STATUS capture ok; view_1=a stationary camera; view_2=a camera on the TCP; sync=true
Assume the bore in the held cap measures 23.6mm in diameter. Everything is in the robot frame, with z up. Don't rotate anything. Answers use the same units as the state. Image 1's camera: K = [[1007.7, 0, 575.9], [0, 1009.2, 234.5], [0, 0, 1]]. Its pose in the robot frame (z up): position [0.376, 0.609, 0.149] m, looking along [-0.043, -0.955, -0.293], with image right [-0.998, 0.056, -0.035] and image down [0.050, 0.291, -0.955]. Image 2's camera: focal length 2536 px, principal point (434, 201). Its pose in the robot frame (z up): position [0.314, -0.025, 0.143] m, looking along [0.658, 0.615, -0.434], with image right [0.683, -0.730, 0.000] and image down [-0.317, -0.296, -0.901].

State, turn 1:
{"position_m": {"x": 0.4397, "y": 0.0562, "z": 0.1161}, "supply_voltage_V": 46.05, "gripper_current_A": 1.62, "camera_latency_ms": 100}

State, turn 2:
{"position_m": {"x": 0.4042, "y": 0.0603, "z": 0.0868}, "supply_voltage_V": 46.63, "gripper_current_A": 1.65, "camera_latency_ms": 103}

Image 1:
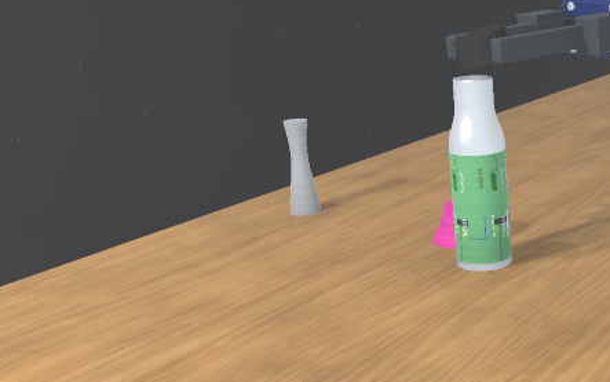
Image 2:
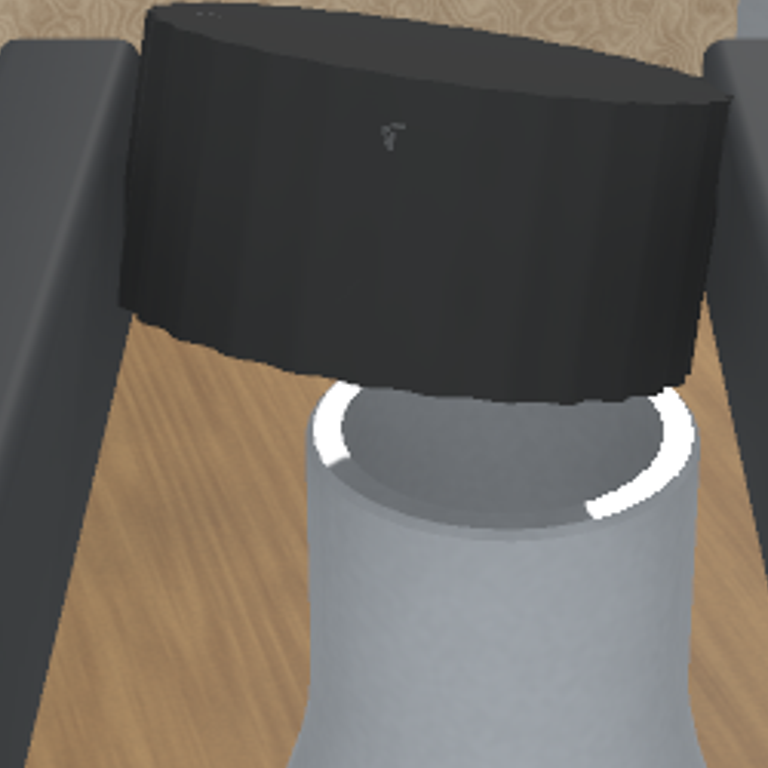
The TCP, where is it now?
{"x": 0.4042, "y": 0.0603, "z": 0.0868}
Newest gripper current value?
1.65 A
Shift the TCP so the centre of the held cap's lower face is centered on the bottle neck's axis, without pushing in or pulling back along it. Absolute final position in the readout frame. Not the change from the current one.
{"x": 0.4131, "y": 0.0613, "z": 0.0868}
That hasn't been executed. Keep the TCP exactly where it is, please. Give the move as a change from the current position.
{"x": 0.0000, "y": 0.0000, "z": 0.0000}
